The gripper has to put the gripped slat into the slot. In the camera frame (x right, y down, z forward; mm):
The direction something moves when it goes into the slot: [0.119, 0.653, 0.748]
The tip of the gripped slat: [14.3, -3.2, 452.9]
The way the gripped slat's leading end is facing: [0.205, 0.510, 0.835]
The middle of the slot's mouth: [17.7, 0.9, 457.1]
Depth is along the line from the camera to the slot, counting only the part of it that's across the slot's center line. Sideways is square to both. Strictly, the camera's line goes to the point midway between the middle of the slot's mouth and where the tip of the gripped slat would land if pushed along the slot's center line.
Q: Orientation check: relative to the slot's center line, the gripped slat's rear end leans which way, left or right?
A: left
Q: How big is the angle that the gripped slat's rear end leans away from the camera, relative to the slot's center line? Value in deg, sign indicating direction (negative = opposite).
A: -9
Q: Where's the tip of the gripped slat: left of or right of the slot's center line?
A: left
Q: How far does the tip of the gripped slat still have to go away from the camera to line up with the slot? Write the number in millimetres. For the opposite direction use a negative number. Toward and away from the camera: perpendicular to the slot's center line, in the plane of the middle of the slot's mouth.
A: 0
